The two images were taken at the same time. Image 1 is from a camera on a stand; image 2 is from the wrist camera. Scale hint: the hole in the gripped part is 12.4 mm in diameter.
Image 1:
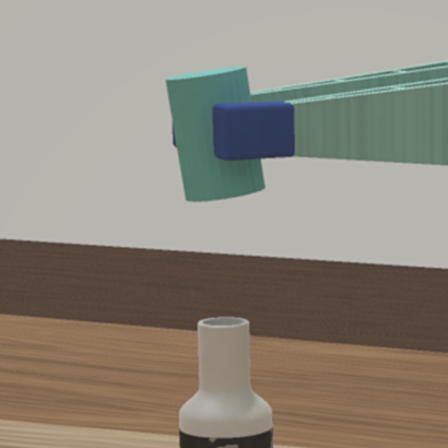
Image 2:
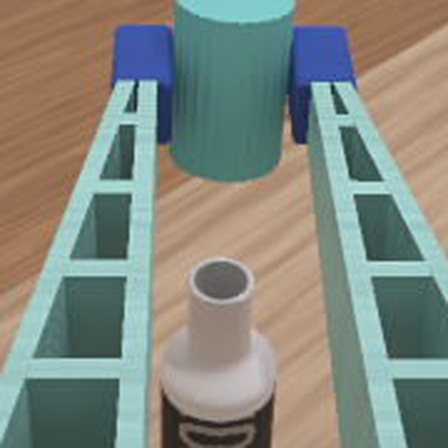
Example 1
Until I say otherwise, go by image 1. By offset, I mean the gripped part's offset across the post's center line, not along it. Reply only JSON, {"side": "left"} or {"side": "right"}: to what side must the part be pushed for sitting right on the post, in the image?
{"side": "left"}
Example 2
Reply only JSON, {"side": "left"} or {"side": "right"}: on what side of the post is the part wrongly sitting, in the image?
{"side": "right"}
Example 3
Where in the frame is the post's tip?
(223, 321)
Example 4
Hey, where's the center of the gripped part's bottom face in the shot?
(225, 193)
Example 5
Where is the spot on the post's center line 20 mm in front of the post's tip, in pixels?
(221, 231)
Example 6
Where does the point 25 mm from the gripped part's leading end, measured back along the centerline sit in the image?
(206, 78)
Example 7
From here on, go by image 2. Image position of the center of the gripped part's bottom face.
(224, 153)
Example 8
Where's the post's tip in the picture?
(221, 280)
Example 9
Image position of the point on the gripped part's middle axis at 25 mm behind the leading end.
(234, 6)
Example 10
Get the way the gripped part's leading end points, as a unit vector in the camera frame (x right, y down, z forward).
[-0.05, 0.89, 0.45]
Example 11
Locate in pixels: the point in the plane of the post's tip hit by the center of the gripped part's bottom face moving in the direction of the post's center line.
(220, 284)
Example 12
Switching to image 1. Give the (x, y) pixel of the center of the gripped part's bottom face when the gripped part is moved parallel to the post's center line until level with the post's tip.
(228, 321)
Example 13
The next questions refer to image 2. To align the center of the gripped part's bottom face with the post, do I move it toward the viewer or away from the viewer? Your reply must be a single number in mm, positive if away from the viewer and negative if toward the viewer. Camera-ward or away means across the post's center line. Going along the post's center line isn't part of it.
1.2
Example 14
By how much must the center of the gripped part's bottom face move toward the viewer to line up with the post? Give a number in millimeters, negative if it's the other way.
-1.2
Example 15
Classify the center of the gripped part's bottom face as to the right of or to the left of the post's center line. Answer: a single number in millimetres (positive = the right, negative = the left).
-0.1
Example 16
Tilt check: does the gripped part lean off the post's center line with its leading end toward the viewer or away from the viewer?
Toward
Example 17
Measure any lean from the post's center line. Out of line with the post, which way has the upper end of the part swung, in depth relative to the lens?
Away from the lens
